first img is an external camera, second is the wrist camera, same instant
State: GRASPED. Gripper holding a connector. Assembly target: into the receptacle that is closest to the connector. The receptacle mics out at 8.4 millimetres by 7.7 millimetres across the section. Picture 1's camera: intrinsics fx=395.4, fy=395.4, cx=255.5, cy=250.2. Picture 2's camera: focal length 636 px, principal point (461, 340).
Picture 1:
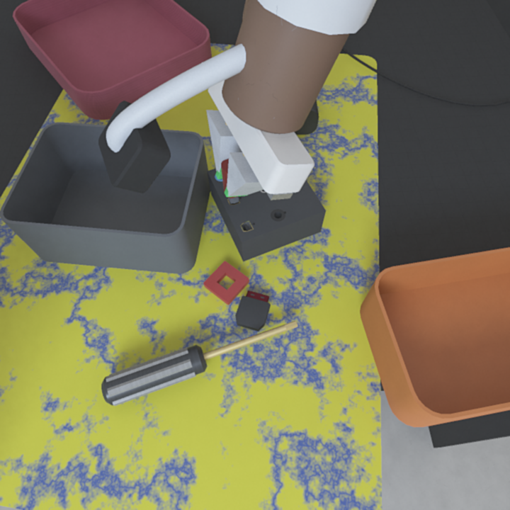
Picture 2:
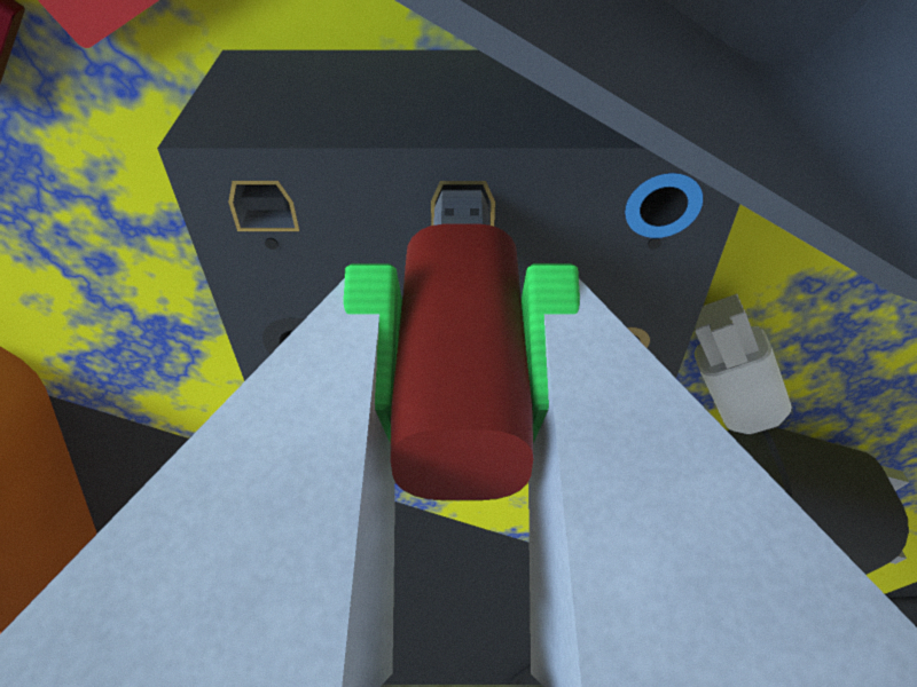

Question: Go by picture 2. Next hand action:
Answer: It's lined up and straight, so guide it straight in.
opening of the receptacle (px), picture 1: (233, 200)
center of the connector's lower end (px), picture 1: (233, 199)
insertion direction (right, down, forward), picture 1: [0.01, 0.50, 0.87]
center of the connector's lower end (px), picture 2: (461, 210)
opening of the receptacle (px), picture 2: (462, 206)
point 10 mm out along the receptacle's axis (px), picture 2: (463, 247)
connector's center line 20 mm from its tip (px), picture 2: (461, 301)
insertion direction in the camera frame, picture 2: [0.00, -0.71, 0.70]
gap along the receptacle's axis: 1.2 mm
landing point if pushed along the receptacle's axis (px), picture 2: (461, 206)
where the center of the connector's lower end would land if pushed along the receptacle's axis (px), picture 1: (233, 200)
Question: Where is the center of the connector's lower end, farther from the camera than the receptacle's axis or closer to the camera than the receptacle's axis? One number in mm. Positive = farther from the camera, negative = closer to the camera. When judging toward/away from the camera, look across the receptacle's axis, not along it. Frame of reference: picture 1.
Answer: -0.2
